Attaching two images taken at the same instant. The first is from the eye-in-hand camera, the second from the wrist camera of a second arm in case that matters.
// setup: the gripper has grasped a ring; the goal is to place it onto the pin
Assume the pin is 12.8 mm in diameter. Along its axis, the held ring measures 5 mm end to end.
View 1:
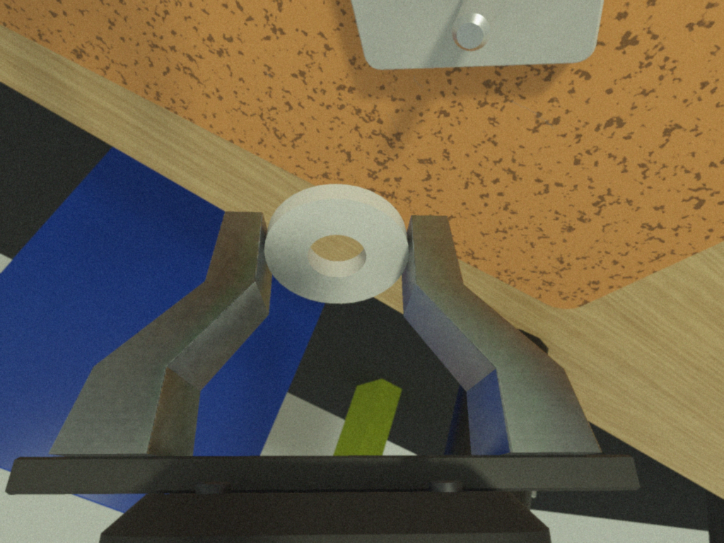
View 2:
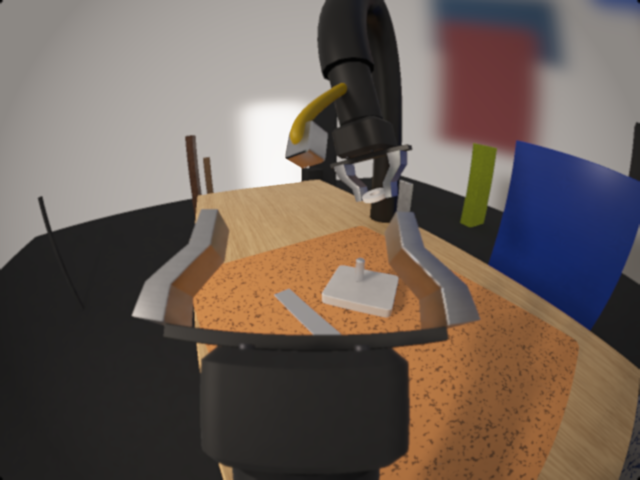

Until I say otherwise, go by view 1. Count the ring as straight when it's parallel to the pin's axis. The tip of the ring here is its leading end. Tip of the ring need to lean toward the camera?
Yes

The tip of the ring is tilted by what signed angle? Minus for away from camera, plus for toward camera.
-16.8°

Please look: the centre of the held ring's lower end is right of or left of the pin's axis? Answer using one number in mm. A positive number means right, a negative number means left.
-13

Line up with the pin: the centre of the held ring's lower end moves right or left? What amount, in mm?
13 mm right

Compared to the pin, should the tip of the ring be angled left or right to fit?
Right.

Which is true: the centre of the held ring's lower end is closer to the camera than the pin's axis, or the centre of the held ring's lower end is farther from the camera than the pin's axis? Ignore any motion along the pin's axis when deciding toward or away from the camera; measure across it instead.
Farther
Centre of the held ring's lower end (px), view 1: (337, 241)
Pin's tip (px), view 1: (469, 36)
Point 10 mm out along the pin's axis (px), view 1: (463, 53)
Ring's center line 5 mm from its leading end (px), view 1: (337, 255)
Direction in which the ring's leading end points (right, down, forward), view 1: [-0.02, -0.71, 0.70]
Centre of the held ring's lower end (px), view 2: (376, 197)
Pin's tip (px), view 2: (360, 259)
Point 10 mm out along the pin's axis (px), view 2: (361, 252)
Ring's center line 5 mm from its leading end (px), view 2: (374, 193)
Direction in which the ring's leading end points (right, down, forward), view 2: [0.39, 0.84, 0.38]
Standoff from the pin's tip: 91 mm
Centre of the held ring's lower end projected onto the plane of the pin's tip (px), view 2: (369, 261)
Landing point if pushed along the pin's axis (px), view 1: (430, 33)
